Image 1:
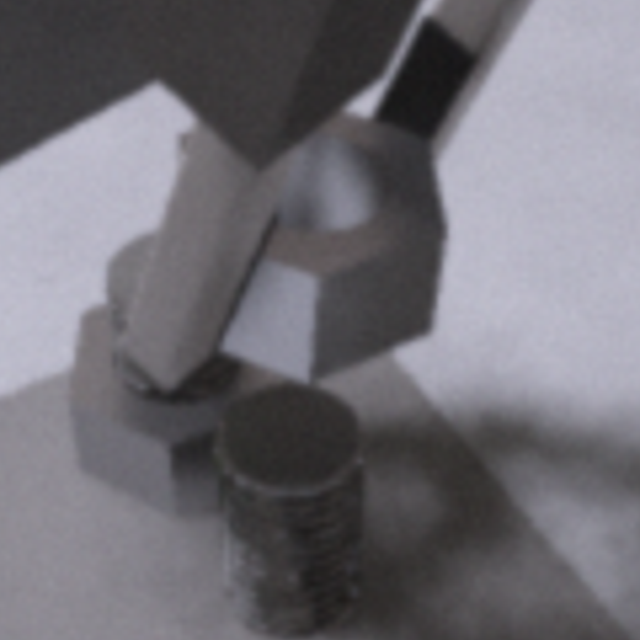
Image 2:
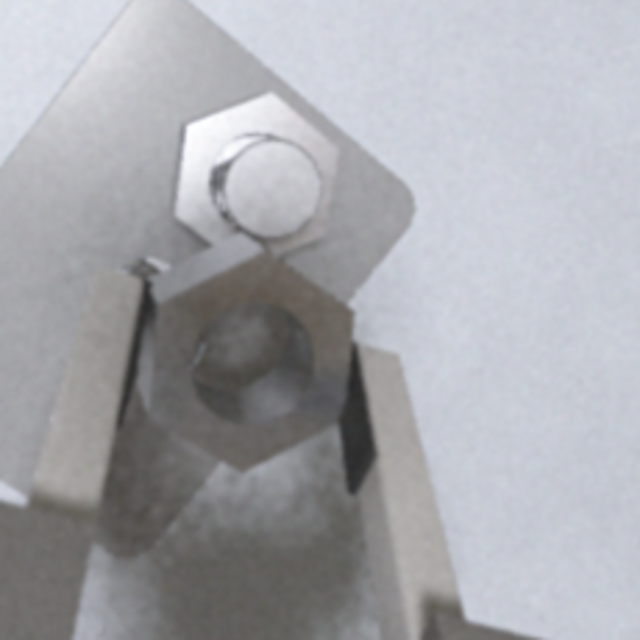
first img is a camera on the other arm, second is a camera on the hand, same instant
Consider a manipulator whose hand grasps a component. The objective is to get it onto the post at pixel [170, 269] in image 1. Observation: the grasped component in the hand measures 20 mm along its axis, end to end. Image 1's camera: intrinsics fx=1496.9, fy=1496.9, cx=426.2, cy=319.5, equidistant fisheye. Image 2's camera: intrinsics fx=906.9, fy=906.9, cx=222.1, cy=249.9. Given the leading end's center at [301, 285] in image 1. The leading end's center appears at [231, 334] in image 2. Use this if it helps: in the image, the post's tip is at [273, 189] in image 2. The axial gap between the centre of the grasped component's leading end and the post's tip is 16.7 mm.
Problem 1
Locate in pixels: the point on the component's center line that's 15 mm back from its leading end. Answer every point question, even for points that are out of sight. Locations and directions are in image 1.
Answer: [306, 208]
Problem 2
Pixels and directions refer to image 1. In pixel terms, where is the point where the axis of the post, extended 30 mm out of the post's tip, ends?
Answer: [160, 131]
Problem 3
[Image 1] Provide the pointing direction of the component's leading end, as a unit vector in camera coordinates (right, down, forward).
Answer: [-0.11, 0.74, 0.66]
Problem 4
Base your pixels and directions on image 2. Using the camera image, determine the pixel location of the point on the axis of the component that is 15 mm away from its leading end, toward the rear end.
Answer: [247, 355]
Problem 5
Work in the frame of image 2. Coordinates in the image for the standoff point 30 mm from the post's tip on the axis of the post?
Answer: [301, 202]
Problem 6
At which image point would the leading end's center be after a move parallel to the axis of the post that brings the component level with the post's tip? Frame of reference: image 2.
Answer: [221, 317]
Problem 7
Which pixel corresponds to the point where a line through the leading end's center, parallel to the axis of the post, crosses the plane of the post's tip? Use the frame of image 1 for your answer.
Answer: [301, 361]
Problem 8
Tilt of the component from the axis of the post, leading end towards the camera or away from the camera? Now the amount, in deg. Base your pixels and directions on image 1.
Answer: 2° towards
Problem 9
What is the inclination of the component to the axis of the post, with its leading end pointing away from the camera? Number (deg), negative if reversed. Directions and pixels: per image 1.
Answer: -2
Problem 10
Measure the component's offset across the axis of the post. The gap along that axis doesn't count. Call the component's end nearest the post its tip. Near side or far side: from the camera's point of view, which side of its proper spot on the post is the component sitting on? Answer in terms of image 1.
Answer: Near side
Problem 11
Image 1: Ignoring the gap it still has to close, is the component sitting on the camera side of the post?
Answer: Yes
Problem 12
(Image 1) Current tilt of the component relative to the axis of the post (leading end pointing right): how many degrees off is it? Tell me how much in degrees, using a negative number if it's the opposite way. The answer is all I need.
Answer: -3
